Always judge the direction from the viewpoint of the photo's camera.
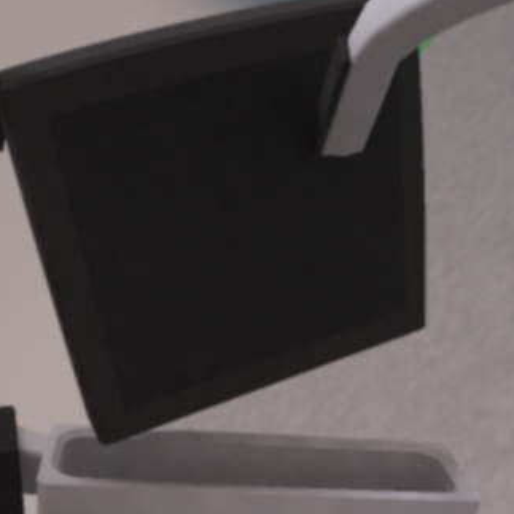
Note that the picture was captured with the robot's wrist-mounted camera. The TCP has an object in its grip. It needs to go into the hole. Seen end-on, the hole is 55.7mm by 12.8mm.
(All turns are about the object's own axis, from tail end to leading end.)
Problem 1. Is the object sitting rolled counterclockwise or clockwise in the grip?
counterclockwise

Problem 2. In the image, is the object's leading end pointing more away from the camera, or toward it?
away
